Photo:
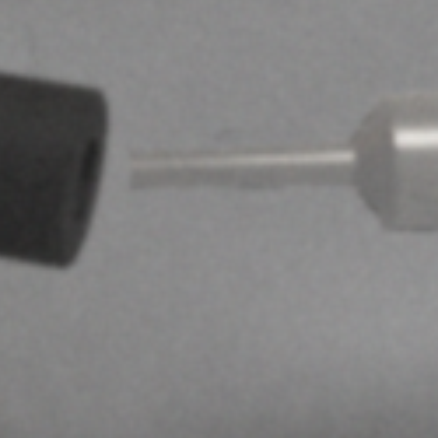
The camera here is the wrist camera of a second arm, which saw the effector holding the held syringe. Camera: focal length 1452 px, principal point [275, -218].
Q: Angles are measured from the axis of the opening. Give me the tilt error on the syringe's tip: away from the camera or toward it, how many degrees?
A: Toward the camera, 11.4°

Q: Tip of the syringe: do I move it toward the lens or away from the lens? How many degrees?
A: Away from the lens, 11.4°

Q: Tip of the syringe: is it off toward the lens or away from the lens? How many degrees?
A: Toward the lens, 11.4°

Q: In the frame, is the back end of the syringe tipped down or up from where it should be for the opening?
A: up

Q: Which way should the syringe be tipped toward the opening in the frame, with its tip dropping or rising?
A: rising

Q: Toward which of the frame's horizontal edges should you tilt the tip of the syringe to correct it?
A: Toward the top edge

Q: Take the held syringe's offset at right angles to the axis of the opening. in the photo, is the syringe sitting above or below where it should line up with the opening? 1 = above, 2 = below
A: 1

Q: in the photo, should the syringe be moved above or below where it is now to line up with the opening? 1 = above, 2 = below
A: 2
